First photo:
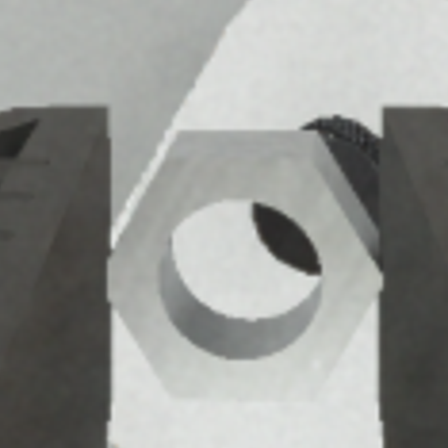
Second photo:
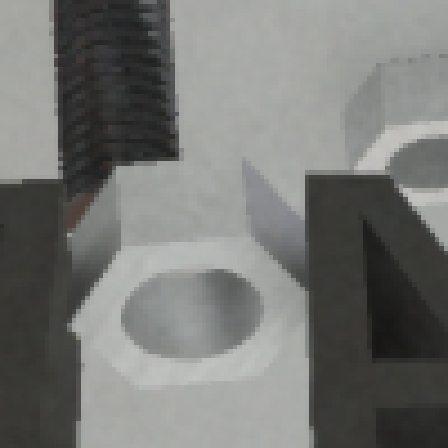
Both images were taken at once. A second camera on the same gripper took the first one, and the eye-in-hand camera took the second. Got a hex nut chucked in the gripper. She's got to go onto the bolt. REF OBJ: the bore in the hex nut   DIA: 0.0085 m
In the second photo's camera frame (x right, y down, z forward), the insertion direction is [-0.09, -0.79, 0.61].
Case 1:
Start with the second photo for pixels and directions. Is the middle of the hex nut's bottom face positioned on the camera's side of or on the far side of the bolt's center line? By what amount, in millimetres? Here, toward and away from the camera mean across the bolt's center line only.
camera's side, 1.9 mm
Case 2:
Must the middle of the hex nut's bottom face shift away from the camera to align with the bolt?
yes
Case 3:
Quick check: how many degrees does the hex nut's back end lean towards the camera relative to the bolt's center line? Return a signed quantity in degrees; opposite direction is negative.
11
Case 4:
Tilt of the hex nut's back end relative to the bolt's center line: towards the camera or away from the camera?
towards
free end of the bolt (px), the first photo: (320, 205)
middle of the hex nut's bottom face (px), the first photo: (250, 243)
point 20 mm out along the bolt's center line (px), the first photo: (306, 238)
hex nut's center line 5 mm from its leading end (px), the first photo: (243, 270)
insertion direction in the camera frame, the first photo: [0.07, 0.05, 1.00]
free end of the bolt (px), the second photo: (123, 216)
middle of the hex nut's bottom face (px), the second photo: (185, 229)
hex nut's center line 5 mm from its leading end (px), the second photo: (190, 291)
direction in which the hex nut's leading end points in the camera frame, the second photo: [-0.09, -0.66, 0.75]
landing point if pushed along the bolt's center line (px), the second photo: (182, 195)
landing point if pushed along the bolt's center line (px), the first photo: (252, 239)
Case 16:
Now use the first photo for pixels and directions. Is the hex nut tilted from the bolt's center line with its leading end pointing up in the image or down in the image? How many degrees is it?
up, 11°
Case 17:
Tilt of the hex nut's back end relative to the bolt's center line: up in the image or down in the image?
down
